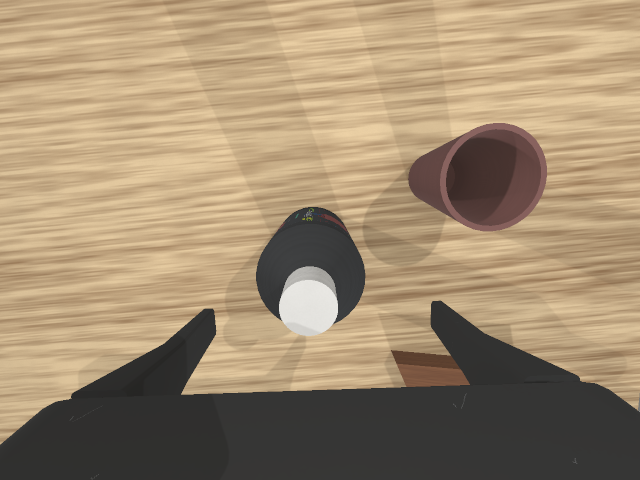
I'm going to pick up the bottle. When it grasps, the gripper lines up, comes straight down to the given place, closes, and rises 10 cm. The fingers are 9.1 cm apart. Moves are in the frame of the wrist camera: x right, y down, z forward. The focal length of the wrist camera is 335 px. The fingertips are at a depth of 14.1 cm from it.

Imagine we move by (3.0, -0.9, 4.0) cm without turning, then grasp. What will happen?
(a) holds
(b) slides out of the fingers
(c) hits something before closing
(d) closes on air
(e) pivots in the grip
c
